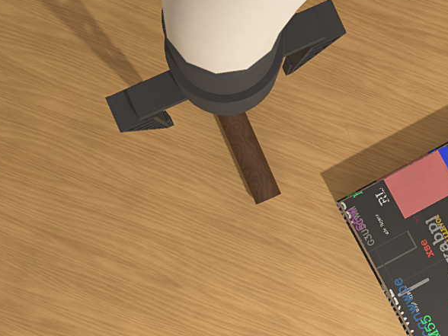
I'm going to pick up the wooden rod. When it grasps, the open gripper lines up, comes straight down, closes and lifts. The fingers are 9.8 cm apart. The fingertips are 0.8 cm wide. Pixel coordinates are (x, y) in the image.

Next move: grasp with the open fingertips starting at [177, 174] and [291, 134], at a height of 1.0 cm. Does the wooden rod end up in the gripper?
Yes.
